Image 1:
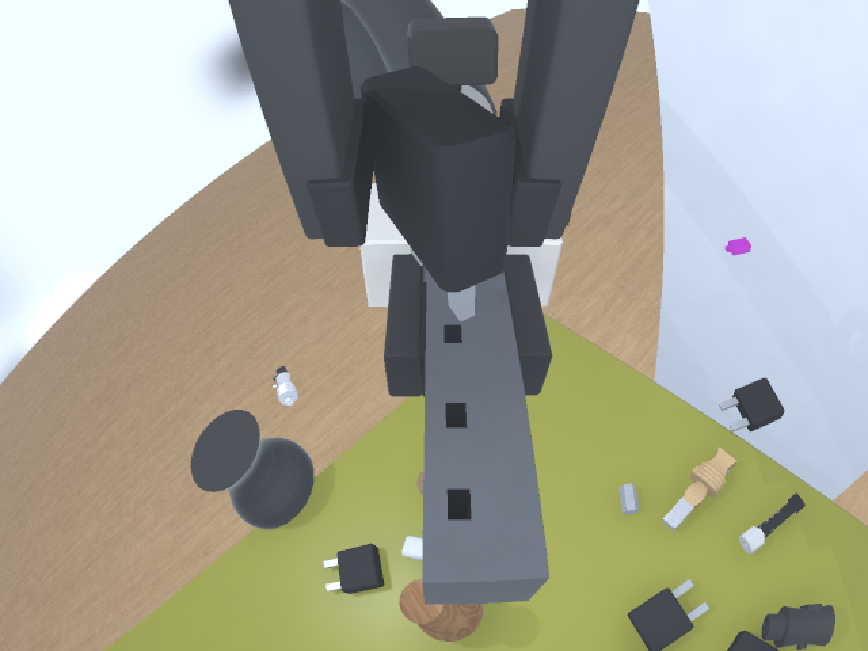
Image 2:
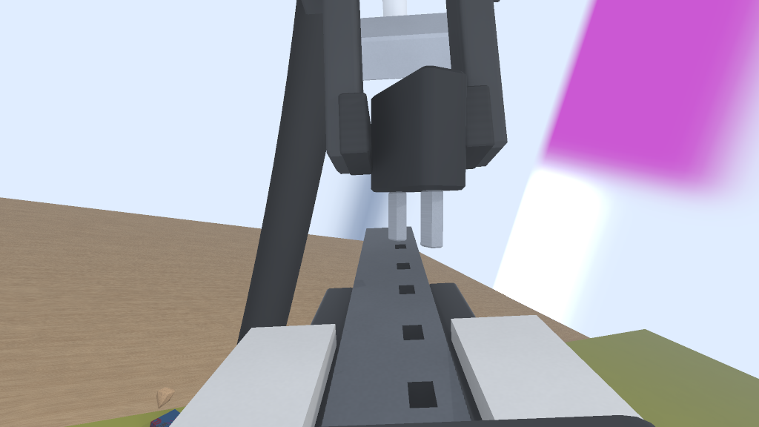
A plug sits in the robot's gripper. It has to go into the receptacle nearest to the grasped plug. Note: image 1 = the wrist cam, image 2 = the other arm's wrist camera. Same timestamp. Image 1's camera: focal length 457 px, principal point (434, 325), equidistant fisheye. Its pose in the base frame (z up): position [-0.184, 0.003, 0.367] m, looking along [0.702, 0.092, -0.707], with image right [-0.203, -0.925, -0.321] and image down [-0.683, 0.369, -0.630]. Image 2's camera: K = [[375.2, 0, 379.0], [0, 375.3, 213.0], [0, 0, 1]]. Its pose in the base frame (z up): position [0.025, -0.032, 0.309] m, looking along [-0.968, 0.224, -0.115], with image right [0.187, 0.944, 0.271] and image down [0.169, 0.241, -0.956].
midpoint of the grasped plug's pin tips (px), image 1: (440, 282)
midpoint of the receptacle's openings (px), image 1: (451, 306)
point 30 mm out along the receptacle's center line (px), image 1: (454, 213)
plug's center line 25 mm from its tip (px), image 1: (435, 208)
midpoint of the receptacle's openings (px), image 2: (404, 276)
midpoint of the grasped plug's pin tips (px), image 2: (412, 243)
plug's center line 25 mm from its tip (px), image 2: (413, 168)
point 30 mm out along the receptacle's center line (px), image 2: (400, 186)
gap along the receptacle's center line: 10.5 mm
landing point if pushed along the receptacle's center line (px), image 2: (414, 273)
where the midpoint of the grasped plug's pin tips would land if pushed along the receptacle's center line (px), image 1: (440, 312)

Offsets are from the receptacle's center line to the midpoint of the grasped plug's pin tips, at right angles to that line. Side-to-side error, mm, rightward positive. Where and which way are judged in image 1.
-3.2 mm

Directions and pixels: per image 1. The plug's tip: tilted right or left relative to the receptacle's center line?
right

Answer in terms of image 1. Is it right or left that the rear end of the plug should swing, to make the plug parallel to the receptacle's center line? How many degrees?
3° right

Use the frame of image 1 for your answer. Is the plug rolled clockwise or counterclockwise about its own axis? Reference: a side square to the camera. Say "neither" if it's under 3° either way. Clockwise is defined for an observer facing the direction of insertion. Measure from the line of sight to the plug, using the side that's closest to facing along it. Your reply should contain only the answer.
counterclockwise

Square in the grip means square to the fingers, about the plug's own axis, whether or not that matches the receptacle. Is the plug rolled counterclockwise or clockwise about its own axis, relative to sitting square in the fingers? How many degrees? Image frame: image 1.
27° counterclockwise

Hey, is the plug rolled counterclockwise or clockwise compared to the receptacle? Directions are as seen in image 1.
counterclockwise

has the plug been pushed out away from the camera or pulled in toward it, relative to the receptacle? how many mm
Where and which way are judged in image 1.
pulled in toward the camera, 2.8 mm

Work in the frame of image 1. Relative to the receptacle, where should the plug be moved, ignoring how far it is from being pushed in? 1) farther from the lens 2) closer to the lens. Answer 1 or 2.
1

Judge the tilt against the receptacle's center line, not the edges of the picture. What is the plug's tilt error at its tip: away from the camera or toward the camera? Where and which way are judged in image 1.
The tip is off by 9° away from the camera.

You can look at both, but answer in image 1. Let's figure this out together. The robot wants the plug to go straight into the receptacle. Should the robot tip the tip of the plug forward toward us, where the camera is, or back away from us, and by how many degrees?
Forward toward us, 9 degrees.

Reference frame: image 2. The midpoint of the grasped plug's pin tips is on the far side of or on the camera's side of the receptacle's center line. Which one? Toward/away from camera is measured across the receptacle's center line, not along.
far side

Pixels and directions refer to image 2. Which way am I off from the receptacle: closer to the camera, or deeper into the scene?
Deeper into the scene.
